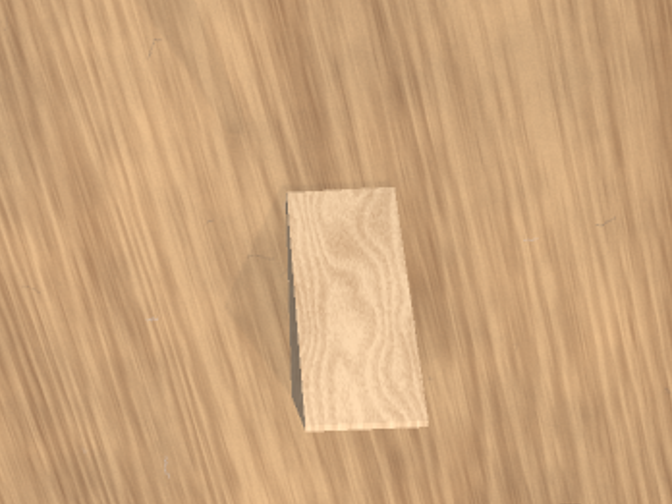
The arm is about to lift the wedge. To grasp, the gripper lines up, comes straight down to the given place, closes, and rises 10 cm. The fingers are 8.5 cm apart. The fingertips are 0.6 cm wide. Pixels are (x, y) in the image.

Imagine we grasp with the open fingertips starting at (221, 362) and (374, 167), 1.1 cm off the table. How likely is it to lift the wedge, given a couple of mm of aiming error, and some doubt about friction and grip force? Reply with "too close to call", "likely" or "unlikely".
unlikely
